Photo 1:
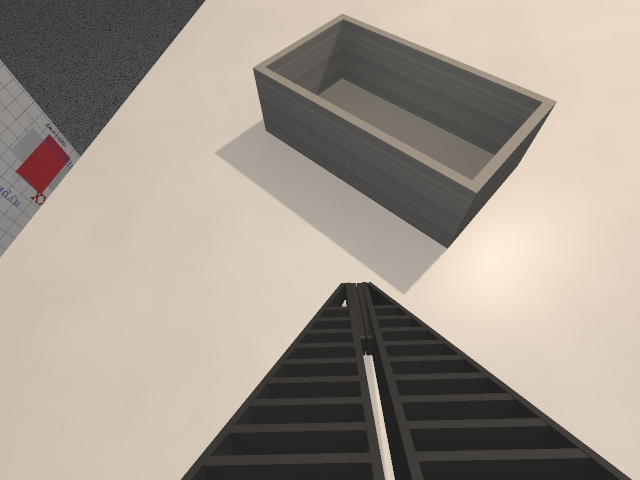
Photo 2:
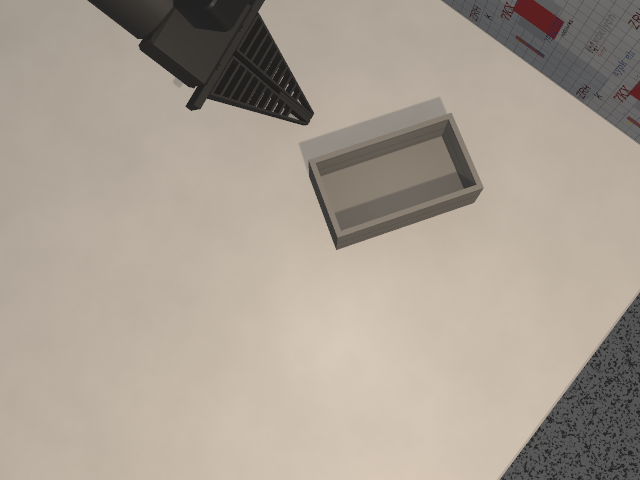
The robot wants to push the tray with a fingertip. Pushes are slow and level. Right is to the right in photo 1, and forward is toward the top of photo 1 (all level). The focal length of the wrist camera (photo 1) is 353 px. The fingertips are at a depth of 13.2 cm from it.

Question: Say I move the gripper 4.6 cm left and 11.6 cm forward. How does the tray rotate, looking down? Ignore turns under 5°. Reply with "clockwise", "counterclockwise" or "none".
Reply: clockwise

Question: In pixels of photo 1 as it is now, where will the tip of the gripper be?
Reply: [261, 99]

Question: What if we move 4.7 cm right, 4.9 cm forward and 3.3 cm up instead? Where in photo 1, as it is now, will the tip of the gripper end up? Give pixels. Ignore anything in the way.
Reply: [482, 128]

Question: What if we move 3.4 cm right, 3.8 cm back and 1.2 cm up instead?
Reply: [483, 395]
